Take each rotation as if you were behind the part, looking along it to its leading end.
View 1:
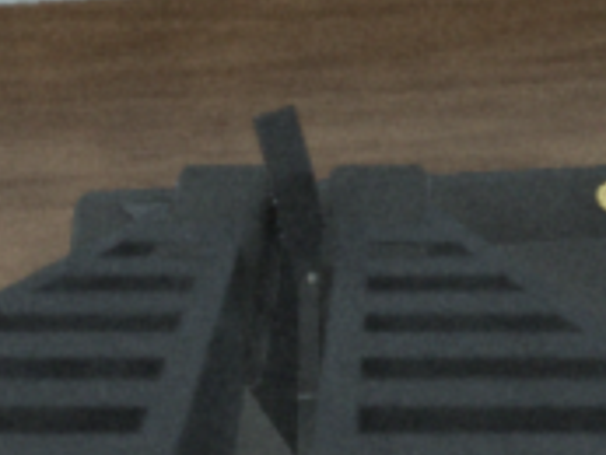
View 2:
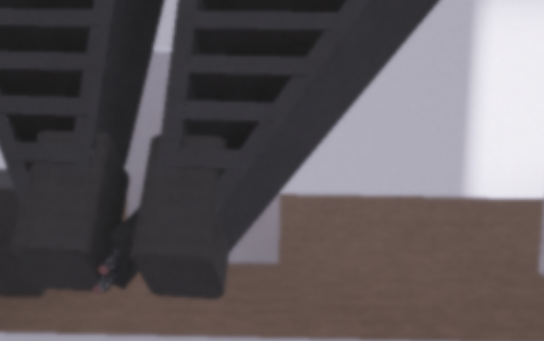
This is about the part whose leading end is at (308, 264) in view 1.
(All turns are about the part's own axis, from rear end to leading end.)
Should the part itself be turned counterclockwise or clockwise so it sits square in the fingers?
Clockwise
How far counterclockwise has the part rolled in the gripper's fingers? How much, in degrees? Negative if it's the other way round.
18
